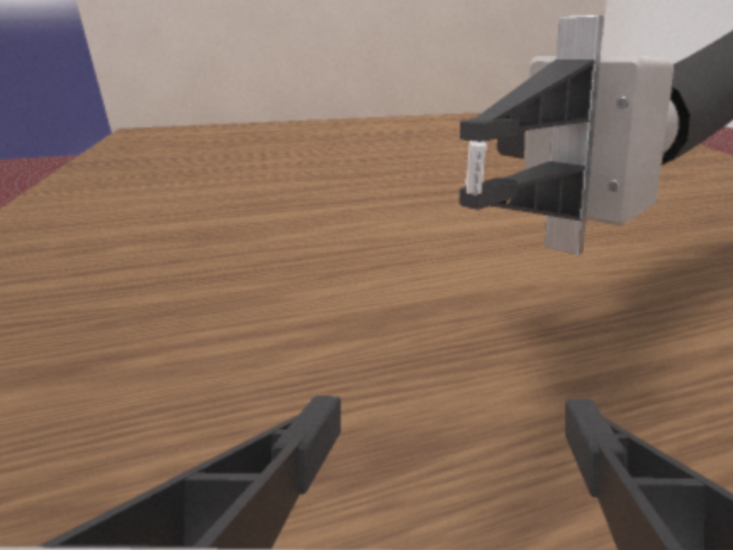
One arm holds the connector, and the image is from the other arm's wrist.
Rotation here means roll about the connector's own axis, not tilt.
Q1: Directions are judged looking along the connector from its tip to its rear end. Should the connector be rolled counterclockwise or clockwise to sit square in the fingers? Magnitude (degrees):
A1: counterclockwise, 5 degrees

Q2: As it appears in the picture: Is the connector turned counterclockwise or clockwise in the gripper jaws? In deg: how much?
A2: clockwise, 5 degrees
